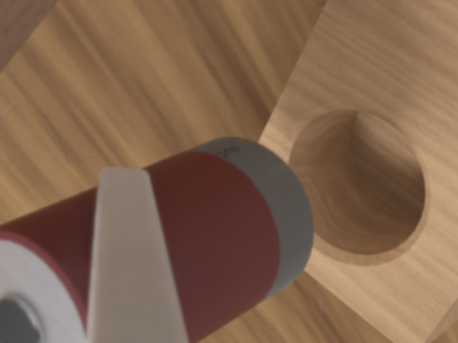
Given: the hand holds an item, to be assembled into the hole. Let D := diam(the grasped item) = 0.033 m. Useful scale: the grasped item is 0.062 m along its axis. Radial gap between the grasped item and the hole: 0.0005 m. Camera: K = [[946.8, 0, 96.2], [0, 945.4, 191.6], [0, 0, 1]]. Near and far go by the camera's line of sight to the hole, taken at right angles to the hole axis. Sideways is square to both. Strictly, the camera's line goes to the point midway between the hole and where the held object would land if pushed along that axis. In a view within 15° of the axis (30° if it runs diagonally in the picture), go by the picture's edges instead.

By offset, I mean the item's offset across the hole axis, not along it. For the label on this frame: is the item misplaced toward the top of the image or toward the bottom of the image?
Top
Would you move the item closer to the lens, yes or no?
Yes
